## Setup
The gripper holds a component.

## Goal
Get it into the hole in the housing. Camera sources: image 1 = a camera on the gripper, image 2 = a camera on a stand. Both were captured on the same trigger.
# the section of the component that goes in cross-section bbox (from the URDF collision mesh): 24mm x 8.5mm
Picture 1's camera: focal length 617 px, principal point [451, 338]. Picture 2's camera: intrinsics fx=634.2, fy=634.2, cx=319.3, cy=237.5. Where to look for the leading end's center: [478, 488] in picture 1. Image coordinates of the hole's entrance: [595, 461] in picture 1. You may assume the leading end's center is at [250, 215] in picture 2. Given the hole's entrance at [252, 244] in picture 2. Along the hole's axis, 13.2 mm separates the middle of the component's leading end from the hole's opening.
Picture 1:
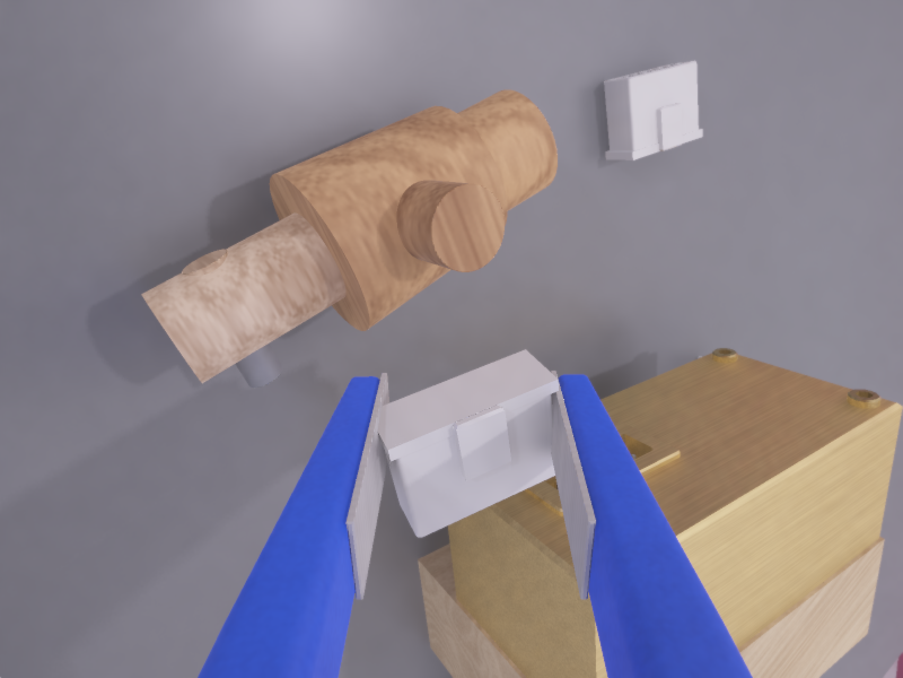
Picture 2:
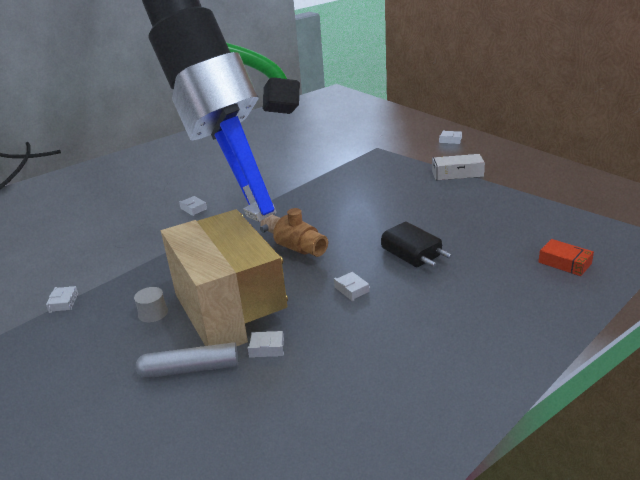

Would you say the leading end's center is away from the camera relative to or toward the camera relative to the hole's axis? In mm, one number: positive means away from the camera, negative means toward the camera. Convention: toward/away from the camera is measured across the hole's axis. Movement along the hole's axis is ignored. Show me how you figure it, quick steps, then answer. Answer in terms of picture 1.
Picture 1: leading end at [478, 488], hole at [595, 461]
Picture 2: leading end at [250, 215], hole at [252, 244]
Let g be the gap along the axis, d the offset away from picture 1's camera, and s the offset to the right in picture 1
s ≈ -20.5 mm
In picture 1 it looks -4.6 mm out along the axis: 0.85 g + 0.53 d + 0.05 s = -4.6
In picture 2 it looks -25.4 mm across the axis (down is positive): 0.99 d - 0.1 s = -25.4
Solving: g = 13.1 mm, d = -27.7 mm
Answer: -27.7

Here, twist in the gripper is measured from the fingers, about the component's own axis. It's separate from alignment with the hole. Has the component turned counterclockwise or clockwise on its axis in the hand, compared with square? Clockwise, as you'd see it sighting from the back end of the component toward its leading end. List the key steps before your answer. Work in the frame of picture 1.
Across its leading end, its midline runs from [407, 520] to [545, 458]
Square in the fingers, that would run from [403, 495] to [556, 481]
So it's rolled about 25° counterclockwise
Answer: counterclockwise

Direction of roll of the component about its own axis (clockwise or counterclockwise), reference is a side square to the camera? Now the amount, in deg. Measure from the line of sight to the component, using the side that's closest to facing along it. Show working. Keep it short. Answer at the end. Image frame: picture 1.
Across its leading end, its midline runs from [407, 520] to [545, 458]
Square to the camera, that would run from [402, 501] to [554, 474]
So it's rolled about 19° counterclockwise
Answer: counterclockwise, 19°

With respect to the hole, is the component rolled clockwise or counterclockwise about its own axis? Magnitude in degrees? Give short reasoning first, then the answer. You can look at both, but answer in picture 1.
Across its leading end, its midline runs from [407, 520] to [545, 458]
Matched to the hole, that would run from [413, 528] to [538, 451]
So it's rolled about 9° clockwise
Answer: clockwise, 9°

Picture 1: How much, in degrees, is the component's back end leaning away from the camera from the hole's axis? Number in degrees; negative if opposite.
-13

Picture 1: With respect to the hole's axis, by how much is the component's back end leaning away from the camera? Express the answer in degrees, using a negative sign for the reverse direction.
-13
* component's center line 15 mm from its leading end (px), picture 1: [465, 414]
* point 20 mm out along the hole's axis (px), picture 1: [594, 370]
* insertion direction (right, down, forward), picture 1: [0.10, 0.93, 0.35]
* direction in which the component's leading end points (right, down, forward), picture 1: [0.15, 0.83, 0.54]
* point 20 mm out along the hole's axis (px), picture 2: [274, 237]
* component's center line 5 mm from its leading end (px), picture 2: [255, 212]
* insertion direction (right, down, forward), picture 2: [-0.88, 0.29, -0.36]
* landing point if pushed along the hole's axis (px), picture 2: [236, 219]
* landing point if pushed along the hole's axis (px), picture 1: [485, 557]

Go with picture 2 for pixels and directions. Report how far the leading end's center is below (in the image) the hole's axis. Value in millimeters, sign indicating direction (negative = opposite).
-24.8
